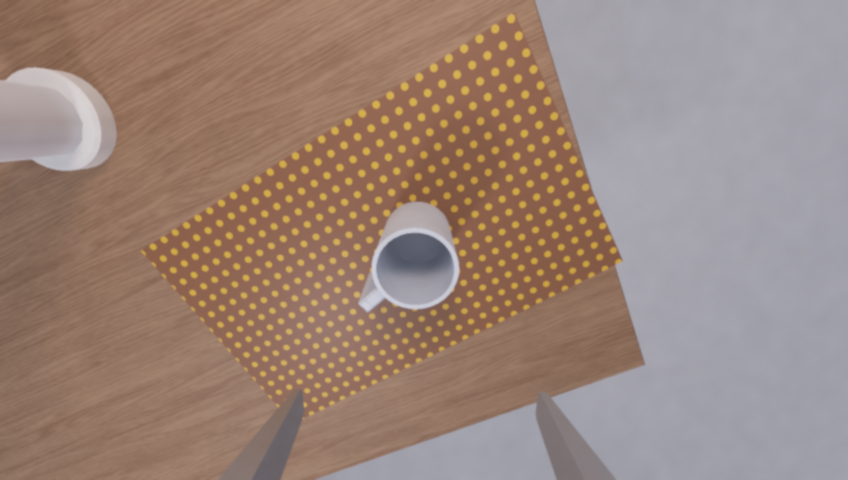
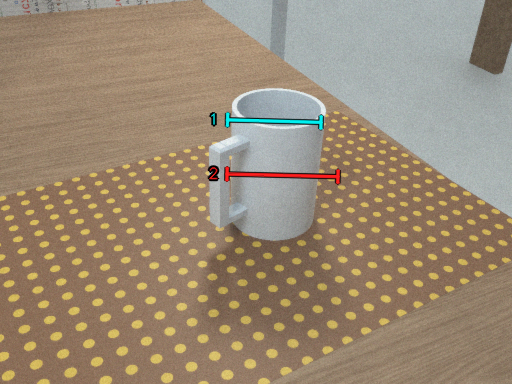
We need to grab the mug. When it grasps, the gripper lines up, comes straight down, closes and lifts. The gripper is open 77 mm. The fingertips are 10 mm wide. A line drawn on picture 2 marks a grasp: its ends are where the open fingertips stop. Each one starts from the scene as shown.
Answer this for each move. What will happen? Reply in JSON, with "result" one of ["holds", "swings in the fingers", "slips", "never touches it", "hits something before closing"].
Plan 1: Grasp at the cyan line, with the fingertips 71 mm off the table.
{"result": "slips"}
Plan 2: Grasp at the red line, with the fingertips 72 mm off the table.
{"result": "hits something before closing"}
